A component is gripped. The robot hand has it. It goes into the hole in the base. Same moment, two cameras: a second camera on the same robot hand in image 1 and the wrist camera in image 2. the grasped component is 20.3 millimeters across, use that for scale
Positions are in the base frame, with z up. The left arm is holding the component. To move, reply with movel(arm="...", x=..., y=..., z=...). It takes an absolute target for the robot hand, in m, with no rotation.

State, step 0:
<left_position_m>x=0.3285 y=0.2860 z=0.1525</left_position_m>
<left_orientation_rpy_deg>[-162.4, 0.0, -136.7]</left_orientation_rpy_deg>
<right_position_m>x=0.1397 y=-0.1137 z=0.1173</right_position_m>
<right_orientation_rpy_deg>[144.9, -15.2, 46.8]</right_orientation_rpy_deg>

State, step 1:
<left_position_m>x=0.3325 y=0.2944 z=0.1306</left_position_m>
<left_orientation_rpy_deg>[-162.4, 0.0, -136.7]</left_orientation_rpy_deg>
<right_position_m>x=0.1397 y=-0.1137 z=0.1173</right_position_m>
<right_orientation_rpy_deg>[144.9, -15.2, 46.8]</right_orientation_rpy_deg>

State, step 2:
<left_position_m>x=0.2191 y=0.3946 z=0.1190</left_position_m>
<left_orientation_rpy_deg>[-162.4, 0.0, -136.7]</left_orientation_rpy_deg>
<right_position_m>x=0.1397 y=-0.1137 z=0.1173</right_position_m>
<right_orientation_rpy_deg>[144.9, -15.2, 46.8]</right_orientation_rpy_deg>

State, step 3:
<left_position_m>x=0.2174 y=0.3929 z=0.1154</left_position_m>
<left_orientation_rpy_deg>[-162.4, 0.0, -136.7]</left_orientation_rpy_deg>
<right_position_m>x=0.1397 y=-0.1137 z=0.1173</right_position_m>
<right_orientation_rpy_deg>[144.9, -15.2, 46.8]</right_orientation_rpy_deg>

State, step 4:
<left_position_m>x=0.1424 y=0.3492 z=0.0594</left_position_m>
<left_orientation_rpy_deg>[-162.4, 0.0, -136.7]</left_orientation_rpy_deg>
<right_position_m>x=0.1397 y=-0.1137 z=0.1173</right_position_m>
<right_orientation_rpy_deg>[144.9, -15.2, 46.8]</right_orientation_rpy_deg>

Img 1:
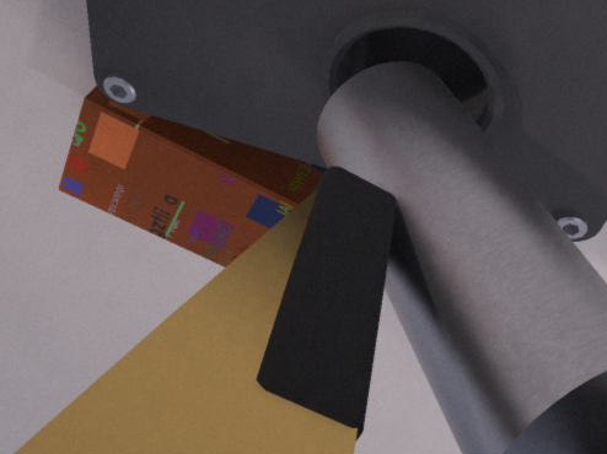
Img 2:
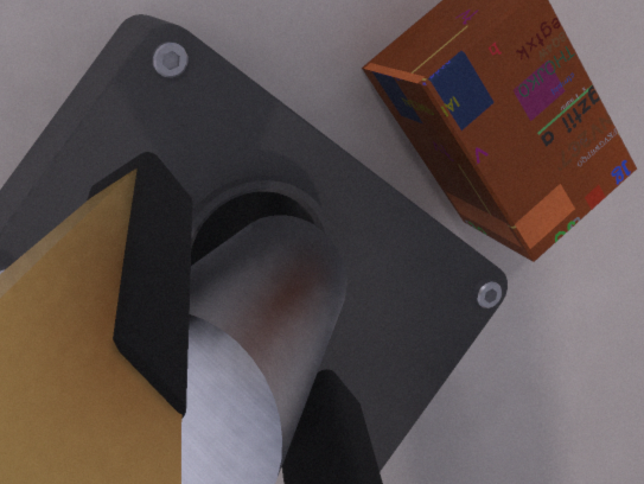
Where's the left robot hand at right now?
x=0.1424 y=0.3492 z=0.0594

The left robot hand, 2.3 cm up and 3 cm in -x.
movel(arm="left", x=0.1124, y=0.3492, z=0.0824)

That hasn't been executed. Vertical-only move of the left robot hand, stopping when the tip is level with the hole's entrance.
movel(arm="left", x=0.1424, y=0.3492, z=0.0534)
